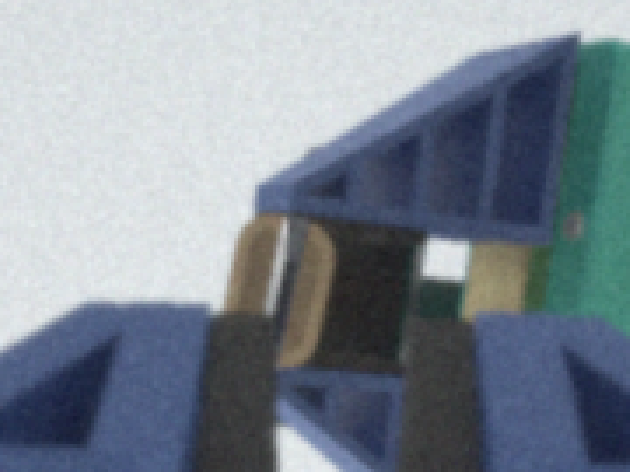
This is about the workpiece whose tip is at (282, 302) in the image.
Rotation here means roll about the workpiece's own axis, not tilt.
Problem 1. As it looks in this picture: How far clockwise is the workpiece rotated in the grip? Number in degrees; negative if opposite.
7
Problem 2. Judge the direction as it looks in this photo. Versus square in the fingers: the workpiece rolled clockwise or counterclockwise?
Clockwise
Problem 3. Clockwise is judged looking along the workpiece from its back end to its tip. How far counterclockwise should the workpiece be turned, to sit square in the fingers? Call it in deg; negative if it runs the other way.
-7
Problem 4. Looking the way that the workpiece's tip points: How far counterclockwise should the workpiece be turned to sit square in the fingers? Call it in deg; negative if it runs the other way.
-7
